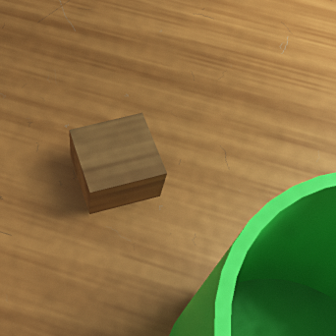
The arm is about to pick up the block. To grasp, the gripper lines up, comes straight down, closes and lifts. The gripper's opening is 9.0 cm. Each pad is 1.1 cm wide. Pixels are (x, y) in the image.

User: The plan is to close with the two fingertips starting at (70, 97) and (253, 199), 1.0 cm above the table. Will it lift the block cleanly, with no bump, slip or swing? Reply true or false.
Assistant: false
